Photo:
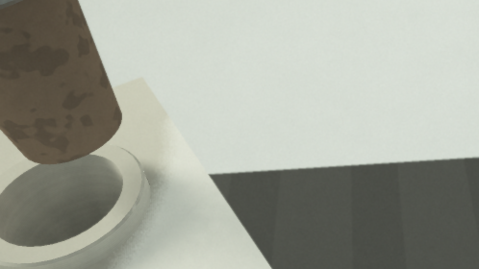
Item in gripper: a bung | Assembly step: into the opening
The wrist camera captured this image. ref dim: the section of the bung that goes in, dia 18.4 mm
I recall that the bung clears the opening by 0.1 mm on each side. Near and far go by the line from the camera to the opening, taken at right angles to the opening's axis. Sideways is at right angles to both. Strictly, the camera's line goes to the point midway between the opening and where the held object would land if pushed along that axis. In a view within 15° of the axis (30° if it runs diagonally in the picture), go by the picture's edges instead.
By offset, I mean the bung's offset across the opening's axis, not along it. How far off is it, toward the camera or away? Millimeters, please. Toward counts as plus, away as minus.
-4 mm
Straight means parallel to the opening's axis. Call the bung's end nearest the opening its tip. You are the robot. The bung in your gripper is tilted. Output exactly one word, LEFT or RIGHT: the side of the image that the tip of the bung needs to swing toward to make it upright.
LEFT
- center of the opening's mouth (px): [59, 197]
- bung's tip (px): [72, 129]
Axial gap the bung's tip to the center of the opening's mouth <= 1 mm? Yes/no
no
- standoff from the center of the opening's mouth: 9 mm
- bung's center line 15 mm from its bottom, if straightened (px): [37, 57]
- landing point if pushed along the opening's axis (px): [90, 166]
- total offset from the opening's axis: 7 mm
